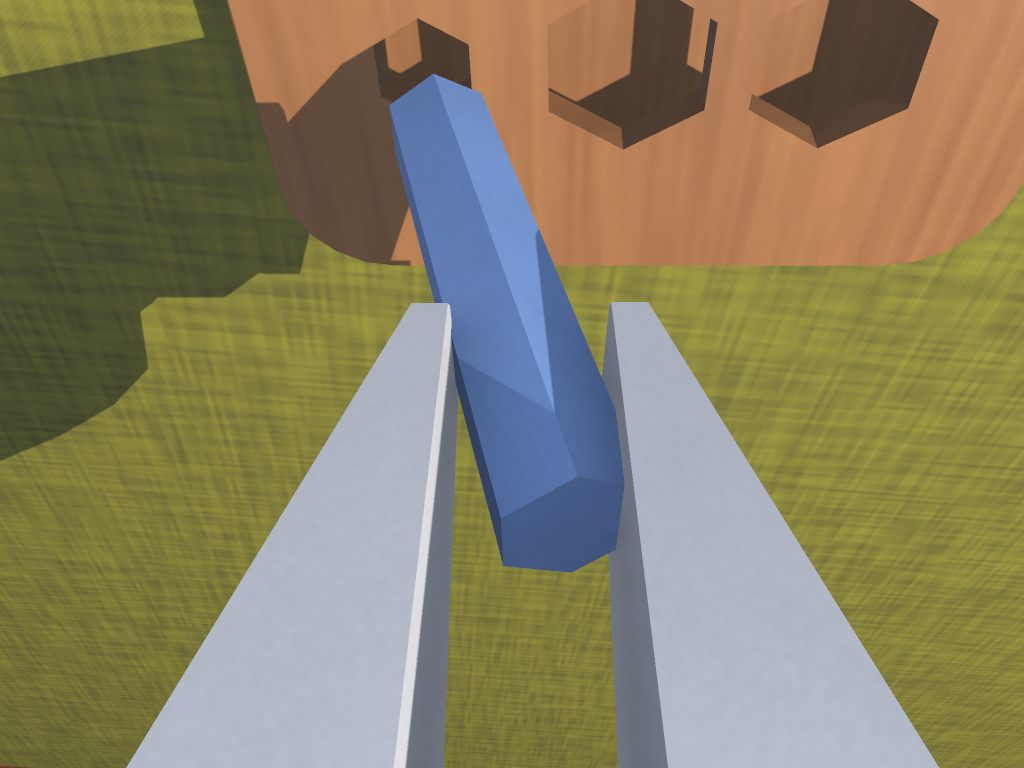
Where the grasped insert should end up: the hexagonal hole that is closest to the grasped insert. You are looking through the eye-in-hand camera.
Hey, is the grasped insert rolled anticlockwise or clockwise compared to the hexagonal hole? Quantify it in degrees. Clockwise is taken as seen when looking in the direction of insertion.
1 degree clockwise
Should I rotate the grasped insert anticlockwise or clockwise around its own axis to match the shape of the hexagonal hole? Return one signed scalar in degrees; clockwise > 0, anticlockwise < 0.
-1
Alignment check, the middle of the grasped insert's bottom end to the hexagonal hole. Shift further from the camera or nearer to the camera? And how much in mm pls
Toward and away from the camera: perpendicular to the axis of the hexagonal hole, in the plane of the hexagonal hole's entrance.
4.2 mm further
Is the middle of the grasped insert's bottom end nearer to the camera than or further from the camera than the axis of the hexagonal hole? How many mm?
4.2 mm nearer
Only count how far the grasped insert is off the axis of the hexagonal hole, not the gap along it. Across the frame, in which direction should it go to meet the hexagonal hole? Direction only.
left
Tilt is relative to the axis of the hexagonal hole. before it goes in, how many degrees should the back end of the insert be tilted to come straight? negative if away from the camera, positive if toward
-6°
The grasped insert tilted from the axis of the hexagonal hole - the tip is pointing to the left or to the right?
Left
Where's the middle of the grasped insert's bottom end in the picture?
(437, 123)
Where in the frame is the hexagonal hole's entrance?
(423, 71)
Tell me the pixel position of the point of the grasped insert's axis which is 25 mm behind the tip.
(472, 225)
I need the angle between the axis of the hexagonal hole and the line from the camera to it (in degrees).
30
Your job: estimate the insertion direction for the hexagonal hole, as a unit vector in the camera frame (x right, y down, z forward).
[0.04, -0.75, 0.66]
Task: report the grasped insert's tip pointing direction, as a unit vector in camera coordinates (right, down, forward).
[-0.23, -0.71, 0.67]
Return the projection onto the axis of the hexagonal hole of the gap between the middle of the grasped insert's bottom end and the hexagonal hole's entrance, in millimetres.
20.5
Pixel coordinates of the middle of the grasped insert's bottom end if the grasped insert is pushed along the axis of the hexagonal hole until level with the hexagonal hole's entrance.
(449, 52)
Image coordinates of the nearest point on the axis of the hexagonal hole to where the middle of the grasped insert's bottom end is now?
(409, 142)
